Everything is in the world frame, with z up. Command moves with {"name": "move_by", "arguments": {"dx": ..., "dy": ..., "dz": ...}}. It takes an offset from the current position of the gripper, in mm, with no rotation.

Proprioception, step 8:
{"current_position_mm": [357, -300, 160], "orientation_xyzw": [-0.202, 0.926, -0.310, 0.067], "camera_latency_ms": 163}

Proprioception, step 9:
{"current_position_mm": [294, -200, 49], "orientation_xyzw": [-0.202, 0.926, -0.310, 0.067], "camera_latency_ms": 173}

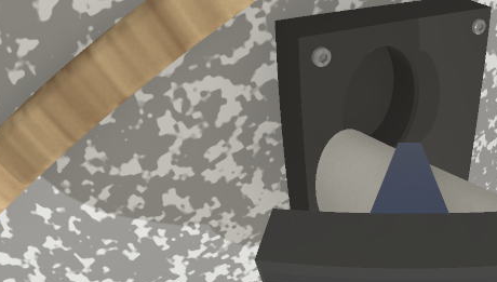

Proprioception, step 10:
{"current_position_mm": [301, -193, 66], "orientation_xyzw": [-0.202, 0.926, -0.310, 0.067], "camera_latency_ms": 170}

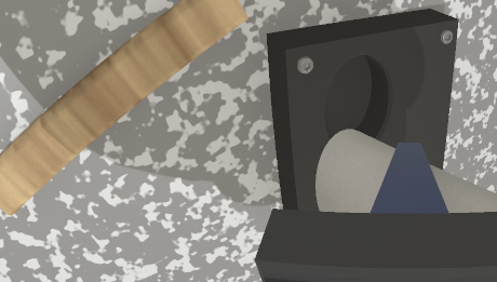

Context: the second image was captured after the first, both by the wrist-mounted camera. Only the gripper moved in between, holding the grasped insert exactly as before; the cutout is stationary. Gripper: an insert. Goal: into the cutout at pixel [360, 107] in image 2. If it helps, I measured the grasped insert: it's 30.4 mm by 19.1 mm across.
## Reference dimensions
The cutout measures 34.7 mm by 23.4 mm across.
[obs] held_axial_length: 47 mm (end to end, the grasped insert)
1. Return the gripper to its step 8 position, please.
{"name": "move_by", "arguments": {"dx": 56, "dy": -107, "dz": 94}}
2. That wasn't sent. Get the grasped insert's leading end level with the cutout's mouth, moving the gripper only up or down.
{"name": "move_by", "arguments": {"dx": 0, "dy": 0, "dz": -32}}
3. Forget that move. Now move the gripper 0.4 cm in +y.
{"name": "move_by", "arguments": {"dx": 0, "dy": 4, "dz": 0}}
